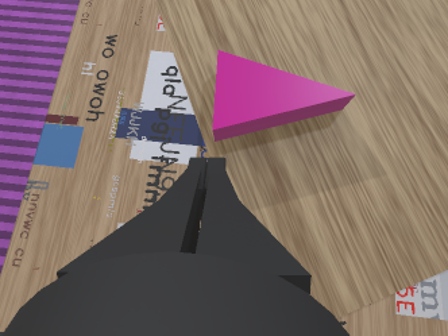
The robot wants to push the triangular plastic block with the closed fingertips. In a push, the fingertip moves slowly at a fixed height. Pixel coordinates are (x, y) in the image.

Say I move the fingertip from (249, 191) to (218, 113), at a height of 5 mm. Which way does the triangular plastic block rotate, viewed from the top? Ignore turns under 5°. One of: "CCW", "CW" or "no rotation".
CW
